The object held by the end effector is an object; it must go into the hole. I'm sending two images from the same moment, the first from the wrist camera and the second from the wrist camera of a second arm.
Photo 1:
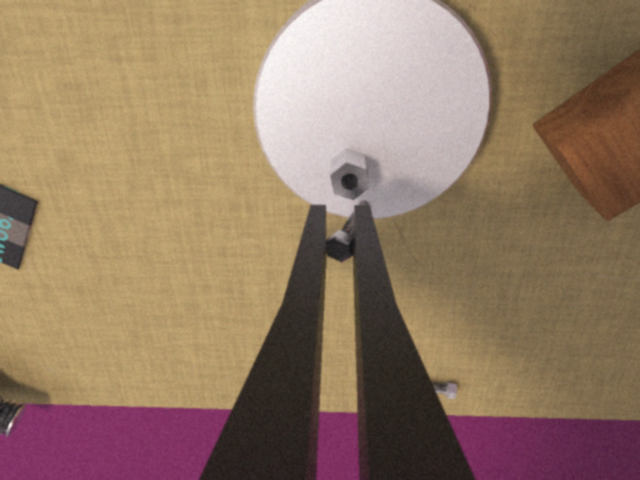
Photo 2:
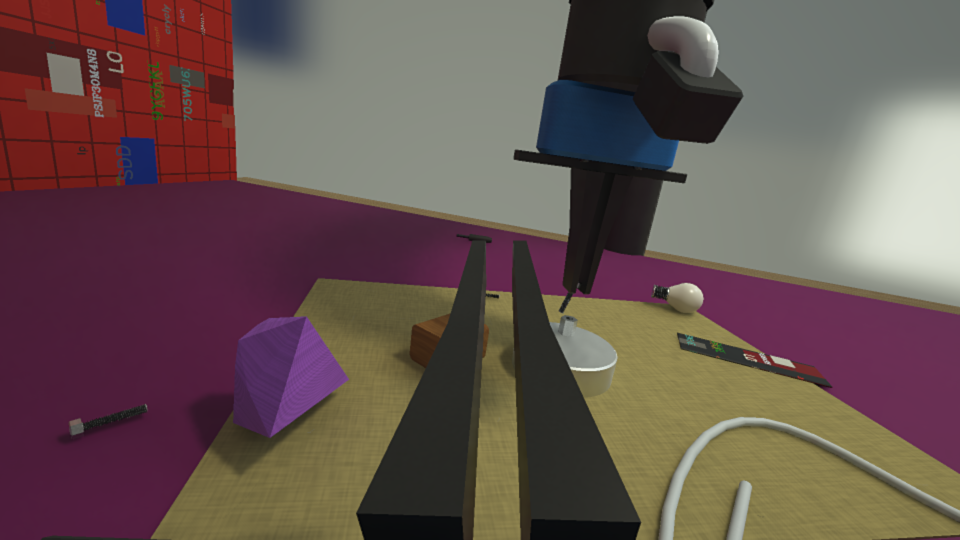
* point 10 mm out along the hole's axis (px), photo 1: [350, 198]

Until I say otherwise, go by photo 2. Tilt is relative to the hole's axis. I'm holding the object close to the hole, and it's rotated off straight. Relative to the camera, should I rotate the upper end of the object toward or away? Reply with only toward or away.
toward

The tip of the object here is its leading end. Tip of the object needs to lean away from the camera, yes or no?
Yes
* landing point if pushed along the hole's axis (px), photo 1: [364, 203]
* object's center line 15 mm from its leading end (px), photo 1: [348, 232]
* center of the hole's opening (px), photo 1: [349, 181]
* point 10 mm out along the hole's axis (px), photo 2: [572, 304]
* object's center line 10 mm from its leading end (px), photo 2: [567, 299]
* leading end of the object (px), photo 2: [560, 312]

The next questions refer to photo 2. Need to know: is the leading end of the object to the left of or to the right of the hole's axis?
left

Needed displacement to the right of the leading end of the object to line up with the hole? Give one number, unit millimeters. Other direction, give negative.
6
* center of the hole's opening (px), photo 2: [569, 318]

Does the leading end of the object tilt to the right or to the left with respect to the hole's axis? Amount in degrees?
15° left

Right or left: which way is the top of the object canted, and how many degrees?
Right, 15 degrees
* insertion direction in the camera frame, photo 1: [0.04, -0.51, 0.86]
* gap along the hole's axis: 2 mm
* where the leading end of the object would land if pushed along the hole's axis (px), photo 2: [560, 314]
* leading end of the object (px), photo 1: [364, 206]

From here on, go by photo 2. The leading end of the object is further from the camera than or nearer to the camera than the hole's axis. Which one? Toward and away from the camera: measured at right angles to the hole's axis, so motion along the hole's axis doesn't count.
further
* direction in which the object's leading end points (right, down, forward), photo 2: [-0.42, 0.88, 0.20]

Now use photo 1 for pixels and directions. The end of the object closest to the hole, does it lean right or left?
It leans right.

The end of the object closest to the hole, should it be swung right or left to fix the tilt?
It should be swung left.
